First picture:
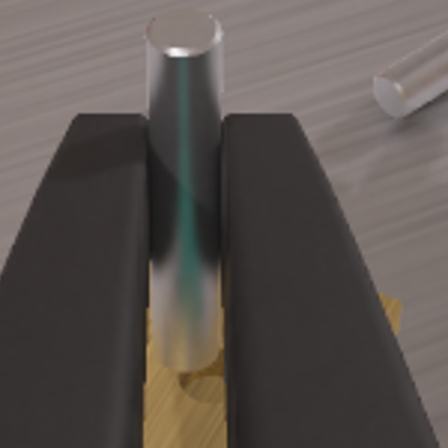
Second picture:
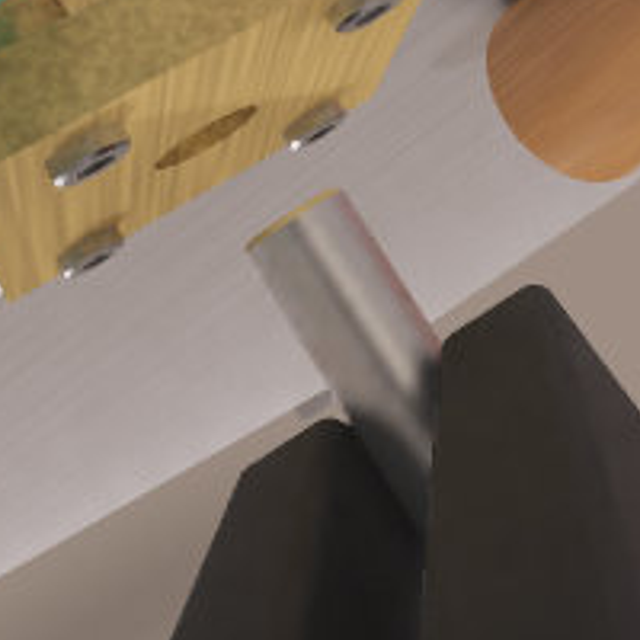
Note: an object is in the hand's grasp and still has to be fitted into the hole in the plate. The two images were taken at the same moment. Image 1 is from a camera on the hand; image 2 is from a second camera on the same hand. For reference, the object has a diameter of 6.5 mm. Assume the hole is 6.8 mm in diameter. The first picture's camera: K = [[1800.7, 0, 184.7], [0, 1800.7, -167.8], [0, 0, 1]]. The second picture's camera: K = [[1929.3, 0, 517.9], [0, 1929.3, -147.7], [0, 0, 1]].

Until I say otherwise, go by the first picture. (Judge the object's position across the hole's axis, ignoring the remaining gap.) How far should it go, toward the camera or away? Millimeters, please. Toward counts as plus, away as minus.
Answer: -2 mm
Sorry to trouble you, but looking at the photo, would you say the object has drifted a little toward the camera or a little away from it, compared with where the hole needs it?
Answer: toward
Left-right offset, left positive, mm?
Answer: 3 mm
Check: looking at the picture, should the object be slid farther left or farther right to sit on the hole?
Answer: Farther right
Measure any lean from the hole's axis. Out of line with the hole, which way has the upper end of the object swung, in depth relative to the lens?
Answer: Away from the lens
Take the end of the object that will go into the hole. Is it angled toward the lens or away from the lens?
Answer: Toward the lens
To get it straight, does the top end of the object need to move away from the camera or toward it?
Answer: Toward
